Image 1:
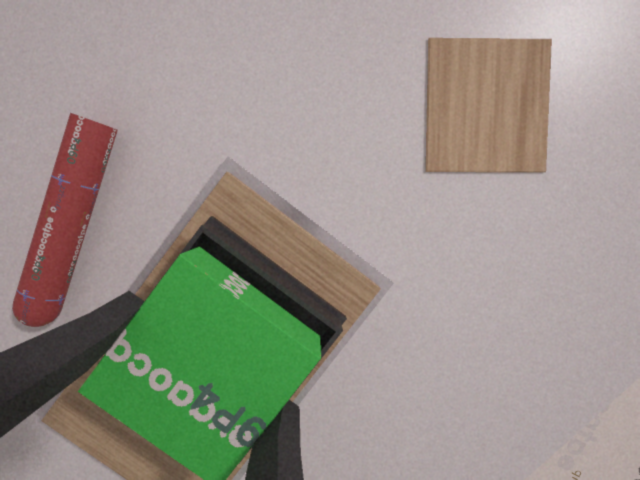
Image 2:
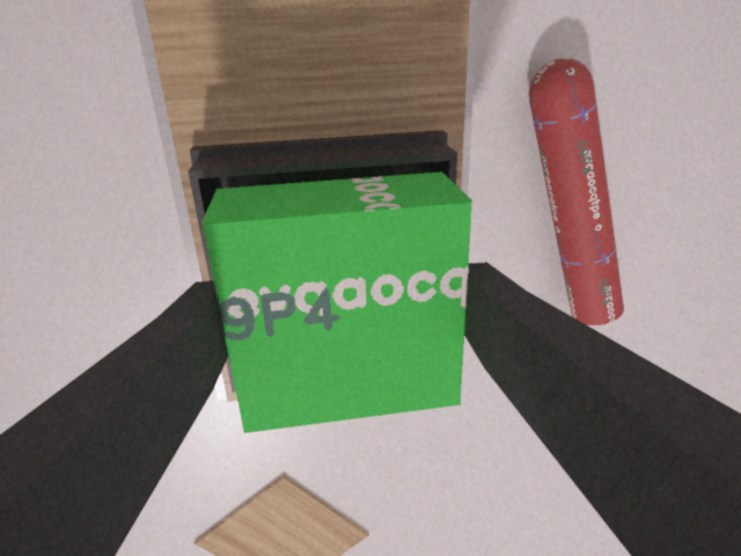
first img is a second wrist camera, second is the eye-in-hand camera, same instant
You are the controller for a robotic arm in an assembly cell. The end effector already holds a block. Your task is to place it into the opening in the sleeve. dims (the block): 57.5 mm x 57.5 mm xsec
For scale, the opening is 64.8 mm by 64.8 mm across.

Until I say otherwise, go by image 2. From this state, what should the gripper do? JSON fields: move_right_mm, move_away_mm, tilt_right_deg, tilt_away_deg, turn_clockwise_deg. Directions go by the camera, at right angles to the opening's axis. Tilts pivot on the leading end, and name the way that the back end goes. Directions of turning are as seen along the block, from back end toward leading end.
{"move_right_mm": -1.0, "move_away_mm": 1.1, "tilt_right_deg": 0, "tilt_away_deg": 0, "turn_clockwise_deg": 0}
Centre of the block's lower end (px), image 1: x=216, y=349
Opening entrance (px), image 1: x=220, y=347
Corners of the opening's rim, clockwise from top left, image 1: x=202, y=232, x=336, y=331, x=237, y=457, x=104, y=363
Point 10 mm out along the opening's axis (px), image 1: x=214, y=356
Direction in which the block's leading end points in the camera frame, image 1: [-0.02, -0.08, 1.00]
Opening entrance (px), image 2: x=335, y=281
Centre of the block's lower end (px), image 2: x=339, y=280
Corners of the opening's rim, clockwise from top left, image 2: x=197, y=178, x=449, y=160, x=442, y=361, x=237, y=386
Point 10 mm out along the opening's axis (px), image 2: x=339, y=298
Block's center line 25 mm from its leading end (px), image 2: x=348, y=326
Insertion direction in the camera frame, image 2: [-0.15, -0.43, 0.89]
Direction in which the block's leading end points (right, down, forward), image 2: [-0.15, -0.44, 0.89]
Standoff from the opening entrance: 1.5 mm
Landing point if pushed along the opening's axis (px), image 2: x=338, y=277
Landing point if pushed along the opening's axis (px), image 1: x=216, y=348

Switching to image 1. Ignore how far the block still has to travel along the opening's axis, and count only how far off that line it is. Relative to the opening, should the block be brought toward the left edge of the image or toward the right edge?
It should be brought toward the right edge.

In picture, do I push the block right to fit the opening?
Yes
